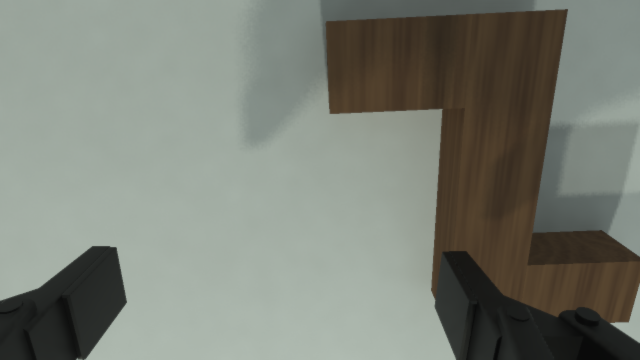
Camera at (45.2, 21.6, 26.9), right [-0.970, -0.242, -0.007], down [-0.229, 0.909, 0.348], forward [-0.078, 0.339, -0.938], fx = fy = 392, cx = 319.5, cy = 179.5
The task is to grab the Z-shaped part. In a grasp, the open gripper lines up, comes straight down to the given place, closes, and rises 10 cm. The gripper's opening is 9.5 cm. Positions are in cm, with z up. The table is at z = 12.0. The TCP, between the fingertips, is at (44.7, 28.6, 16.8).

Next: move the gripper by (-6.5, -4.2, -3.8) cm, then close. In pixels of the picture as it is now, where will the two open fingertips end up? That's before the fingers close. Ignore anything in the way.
(356, 159) and (614, 162)

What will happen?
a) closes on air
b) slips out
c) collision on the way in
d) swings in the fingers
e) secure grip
e

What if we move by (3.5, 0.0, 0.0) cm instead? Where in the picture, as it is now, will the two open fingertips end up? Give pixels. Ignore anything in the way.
(1, 249) and (324, 254)
